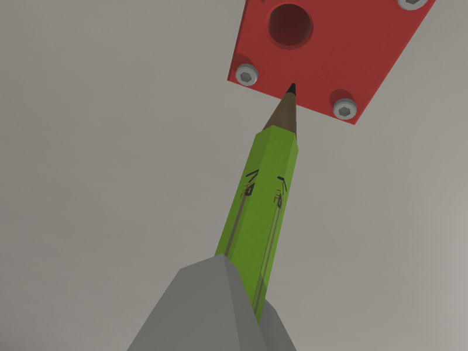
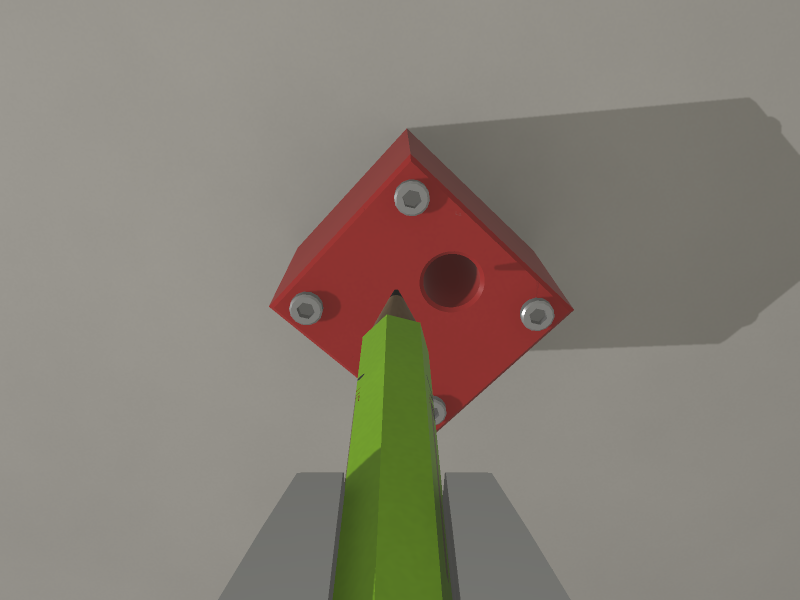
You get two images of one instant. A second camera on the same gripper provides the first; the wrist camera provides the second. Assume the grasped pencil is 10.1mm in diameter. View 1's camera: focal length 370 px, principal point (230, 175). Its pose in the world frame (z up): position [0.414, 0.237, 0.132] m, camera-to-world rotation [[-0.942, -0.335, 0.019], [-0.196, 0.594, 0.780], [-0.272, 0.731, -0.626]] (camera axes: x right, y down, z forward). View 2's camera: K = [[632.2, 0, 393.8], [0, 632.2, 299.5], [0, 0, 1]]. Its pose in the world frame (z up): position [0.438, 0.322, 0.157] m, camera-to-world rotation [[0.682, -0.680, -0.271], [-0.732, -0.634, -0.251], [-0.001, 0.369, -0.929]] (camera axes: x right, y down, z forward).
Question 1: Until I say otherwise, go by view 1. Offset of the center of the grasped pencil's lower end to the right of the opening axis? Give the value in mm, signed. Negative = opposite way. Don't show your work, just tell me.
5.8
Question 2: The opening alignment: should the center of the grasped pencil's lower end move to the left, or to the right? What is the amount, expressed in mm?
5.8 mm left
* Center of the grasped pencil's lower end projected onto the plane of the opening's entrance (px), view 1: (299, 64)
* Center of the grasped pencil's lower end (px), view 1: (293, 84)
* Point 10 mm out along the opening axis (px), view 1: (281, 47)
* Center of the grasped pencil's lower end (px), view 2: (396, 291)
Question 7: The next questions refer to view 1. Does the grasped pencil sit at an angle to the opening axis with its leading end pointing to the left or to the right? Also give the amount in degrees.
0 deg
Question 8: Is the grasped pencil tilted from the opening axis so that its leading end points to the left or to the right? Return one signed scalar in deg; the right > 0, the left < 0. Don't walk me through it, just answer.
0
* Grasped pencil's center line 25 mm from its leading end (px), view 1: (274, 151)
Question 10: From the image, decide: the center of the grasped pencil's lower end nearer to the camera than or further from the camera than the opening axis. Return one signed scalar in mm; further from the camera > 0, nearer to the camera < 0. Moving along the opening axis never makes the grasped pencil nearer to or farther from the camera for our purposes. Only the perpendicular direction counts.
9.4
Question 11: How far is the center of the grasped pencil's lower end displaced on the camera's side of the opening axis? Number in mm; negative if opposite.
-9.4
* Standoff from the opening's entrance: 9.5 mm
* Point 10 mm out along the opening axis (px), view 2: (456, 301)
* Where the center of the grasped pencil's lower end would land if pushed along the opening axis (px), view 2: (396, 274)
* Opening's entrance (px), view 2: (452, 282)
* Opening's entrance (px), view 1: (288, 27)
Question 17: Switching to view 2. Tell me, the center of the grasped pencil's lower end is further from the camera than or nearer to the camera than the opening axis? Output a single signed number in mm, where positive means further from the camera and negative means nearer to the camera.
-3.1
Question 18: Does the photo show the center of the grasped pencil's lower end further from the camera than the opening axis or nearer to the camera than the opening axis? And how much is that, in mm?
3.1 mm nearer
